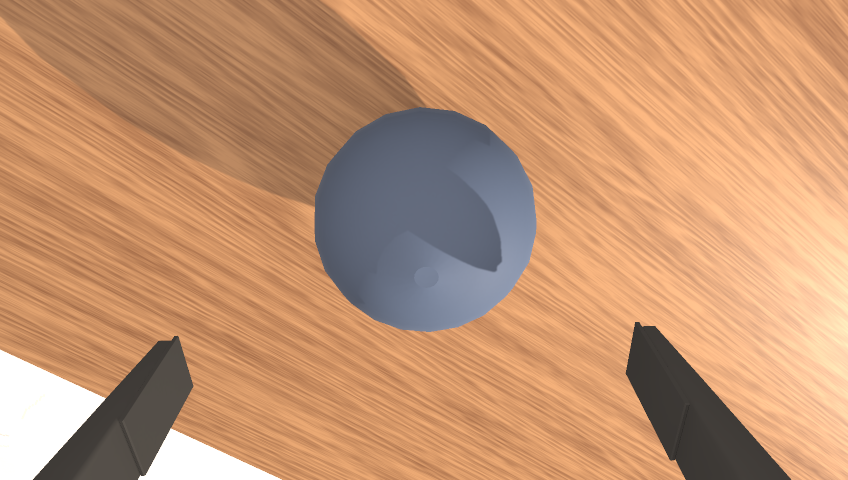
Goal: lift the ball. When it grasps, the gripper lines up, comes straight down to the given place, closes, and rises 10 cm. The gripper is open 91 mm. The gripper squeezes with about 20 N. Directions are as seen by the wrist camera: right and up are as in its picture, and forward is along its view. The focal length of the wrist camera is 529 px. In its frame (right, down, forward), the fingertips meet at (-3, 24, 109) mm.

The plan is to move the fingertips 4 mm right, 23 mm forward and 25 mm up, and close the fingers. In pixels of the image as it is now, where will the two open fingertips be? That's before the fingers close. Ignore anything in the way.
(243, 241) and (608, 229)

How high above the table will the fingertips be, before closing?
33 mm

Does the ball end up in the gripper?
Yes.
